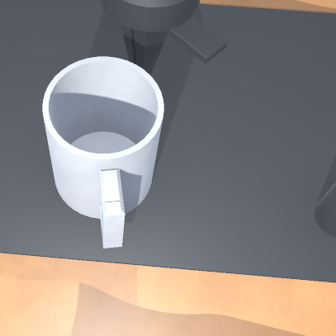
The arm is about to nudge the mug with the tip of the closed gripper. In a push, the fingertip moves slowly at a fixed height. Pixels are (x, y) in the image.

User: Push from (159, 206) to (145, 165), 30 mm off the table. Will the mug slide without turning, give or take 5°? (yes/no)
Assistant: no
